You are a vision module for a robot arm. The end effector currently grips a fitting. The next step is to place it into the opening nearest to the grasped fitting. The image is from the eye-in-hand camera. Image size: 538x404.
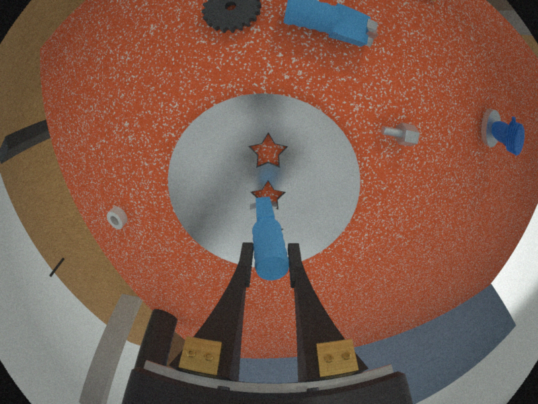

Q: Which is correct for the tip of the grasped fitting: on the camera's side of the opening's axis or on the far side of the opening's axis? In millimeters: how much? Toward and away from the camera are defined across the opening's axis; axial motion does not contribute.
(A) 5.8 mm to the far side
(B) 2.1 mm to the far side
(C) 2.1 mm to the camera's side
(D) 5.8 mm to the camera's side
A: A
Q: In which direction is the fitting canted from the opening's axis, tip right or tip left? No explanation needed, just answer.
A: left
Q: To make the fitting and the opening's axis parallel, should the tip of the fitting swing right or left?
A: right
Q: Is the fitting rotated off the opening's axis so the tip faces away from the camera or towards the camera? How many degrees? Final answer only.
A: towards, 2.7 deg
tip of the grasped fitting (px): (263, 206)
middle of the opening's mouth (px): (268, 197)
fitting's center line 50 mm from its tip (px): (268, 241)
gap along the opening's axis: 8.6 mm
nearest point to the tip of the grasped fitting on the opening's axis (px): (267, 201)
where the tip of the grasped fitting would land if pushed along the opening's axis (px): (263, 201)
